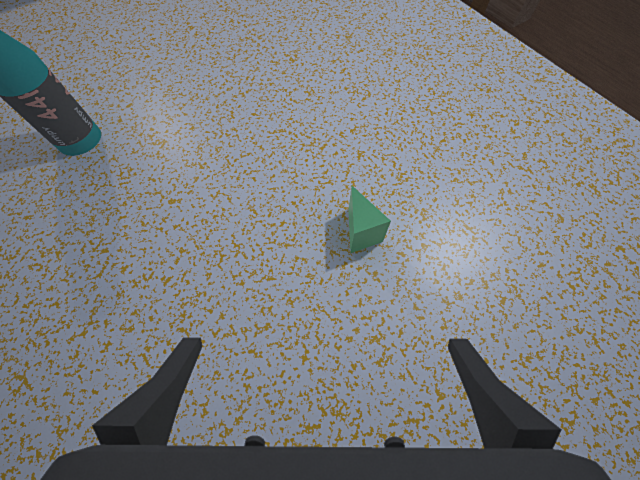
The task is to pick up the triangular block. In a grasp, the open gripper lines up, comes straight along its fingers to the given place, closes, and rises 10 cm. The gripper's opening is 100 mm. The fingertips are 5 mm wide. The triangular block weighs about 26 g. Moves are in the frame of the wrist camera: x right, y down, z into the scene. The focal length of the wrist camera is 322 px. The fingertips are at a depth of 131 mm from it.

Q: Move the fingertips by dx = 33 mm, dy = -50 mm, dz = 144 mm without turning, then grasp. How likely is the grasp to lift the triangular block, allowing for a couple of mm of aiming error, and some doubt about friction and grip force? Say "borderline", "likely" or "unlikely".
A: borderline

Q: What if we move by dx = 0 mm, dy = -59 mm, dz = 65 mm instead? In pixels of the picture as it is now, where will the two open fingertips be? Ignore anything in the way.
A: (240, 210) and (405, 210)

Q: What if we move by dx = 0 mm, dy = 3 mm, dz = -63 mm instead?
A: (93, 445) and (568, 450)

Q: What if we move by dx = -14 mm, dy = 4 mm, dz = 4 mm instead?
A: (170, 348) and (410, 350)

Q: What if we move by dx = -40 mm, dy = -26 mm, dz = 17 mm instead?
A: (127, 274) and (346, 274)

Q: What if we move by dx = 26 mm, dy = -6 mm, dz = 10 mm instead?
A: (269, 319) and (498, 320)

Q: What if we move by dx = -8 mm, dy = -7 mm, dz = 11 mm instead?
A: (192, 318) and (420, 319)

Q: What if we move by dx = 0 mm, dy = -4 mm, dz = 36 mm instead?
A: (227, 311) and (420, 311)

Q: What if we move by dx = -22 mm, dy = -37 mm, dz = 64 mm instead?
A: (203, 246) and (369, 246)
